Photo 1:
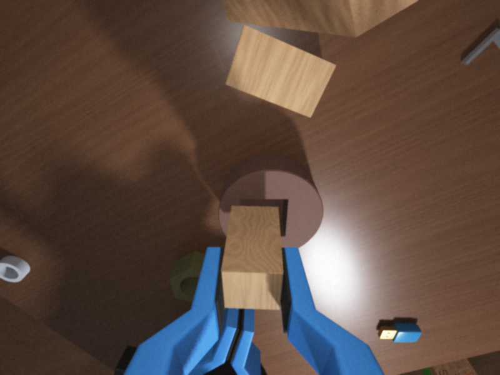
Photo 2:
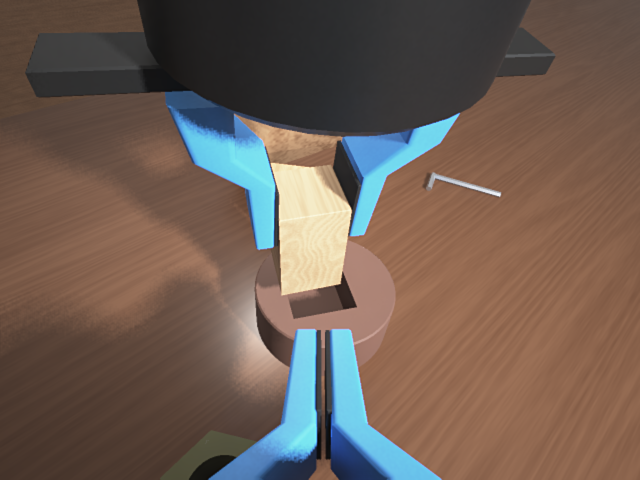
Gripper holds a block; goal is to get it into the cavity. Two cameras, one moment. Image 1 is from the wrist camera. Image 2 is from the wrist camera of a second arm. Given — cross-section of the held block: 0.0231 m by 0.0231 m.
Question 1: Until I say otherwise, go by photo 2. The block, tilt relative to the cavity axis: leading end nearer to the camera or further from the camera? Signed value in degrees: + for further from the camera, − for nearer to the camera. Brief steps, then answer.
If it were straight, the block would be seen about 41° from end-on
It's seen about 37° from end-on
Its back end leans 41 - 37 = 4° nearer to the camera, so its leading end points further from the camera
Answer: 4

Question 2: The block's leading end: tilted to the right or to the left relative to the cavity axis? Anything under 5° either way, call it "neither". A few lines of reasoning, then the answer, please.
Leading end at [304, 266]
30 mm back along its center line: [306, 213]
If it were straight, that would be at [308, 209]
The difference has a component of 1.9 px to the left
At about 2.88 px/mm, that's 1.9 / 2.88 = 0.7 mm
Its back end leans asin(0.7 / 30) = 1° that way, so its leading end points to the right
Answer: neither

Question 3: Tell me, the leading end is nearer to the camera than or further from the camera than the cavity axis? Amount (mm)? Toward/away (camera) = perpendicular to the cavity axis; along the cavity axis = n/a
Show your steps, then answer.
Photo 2: leading end at [304, 266], cavity at [317, 287]
Photo 1: leading end at [254, 223], cavity at [263, 218]
Let g be the gap along the axis, d the offset away from photo 2's camera, and s the offset to the right in photo 2
s ≈ -6.1 mm
In photo 2 it looks 7.6 mm out along the axis: 0.62 g + 0.78 d + 0.02 s = 7.6
In photo 1 it looks 2.3 mm out along the axis: 0.6 g - 0.73 d + 0.32 s = 2.3
Solving: g = 9.7 mm, d = 2.2 mm
Answer: further, 2.2 mm

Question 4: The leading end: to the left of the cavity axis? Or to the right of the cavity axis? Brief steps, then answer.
Leading end at [304, 266], cavity at [317, 287]
Gap along the axis ≈ 9.8 mm
Pushed straight in, it lands at [303, 281]
Its miss has a component of 14.8 px to the left
Scale that way ≈ 2.4 px/mm
Offset = 14.8 / 2.4 = 6.2 mm
Answer: left

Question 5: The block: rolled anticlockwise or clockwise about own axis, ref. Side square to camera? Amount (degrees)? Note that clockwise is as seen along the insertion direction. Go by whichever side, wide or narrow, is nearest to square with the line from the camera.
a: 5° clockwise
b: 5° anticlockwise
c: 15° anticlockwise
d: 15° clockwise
c

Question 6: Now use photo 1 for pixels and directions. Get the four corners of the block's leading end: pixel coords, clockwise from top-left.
[231, 205], [278, 206], [275, 240], [233, 239]

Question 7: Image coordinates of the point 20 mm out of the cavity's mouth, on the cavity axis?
[265, 242]

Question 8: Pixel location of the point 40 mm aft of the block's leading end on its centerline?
[252, 290]

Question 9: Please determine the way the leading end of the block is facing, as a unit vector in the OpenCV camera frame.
[0.04, -0.55, 0.84]

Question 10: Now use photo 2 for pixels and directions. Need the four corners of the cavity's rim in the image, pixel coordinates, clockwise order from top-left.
[280, 268], [338, 259], [357, 307], [293, 319]

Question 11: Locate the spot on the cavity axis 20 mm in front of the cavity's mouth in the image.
[321, 254]

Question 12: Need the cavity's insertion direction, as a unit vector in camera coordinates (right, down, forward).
[-0.08, 0.70, 0.71]

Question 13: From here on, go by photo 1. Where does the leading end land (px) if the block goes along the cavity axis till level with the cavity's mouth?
[254, 212]

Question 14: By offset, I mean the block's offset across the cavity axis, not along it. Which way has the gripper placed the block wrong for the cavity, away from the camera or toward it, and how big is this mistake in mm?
Toward the camera, 4.3 mm.

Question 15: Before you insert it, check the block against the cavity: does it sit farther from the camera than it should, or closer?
Closer
